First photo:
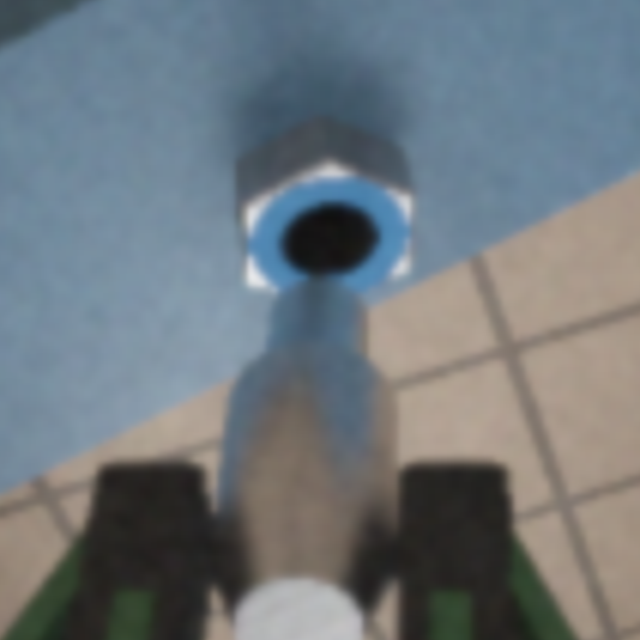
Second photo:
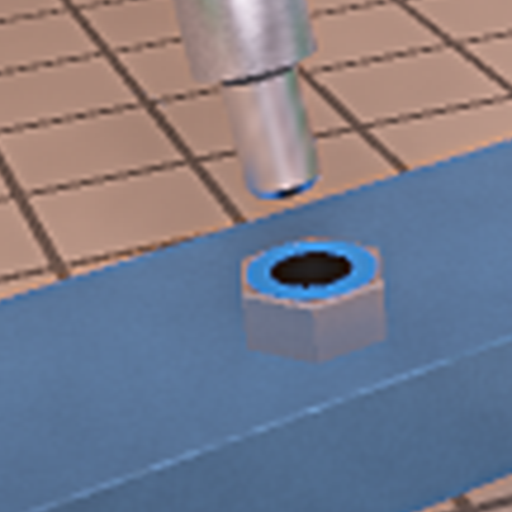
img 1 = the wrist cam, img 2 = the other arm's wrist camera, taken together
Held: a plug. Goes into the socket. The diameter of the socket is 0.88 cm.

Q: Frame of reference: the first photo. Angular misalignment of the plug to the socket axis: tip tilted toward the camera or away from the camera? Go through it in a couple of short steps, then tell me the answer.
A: Tip at (319, 311)
30 mm back along its center line: (303, 551)
If it were straight, that would be at (368, 598)
The difference has a component of 50.1 px toward the camera
At about 9.27 px/mm, that's 50.1 / 9.27 = 5.4 mm
Its back end leans asin(5.4 / 30) = 10° that way, so its tip points away from the camera
=> away
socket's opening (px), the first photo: (329, 240)
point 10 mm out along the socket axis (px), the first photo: (343, 319)
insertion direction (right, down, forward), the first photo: [-0.15, -0.60, 0.79]
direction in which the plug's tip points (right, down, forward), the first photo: [0.00, -0.46, 0.89]
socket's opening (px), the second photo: (311, 269)
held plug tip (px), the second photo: (286, 190)
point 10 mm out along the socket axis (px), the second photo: (304, 184)
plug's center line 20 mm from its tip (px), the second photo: (240, 6)
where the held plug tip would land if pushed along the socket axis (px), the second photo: (293, 269)
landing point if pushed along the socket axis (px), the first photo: (307, 239)
